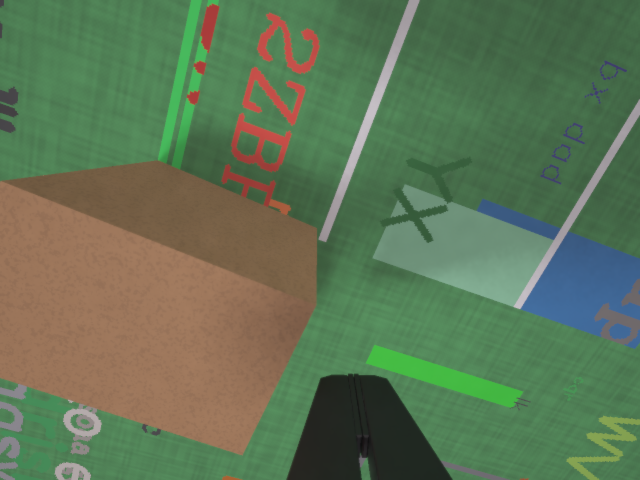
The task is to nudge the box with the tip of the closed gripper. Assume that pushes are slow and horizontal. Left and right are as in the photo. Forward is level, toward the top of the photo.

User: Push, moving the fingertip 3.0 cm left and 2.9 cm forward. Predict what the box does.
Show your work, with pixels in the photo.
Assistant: The push goes from (352, 382) to (228, 280).
In the photo, it goes mostly left.
The center of mass is at (192, 279). Projected to the push's height, it's at (160, 314).
The push's line passes above the center of mass.
Pushing left, above the center of mass, turns it counterclockwise.
Answer: It slides, and turns counterclockwise by about 25° (seen from above).
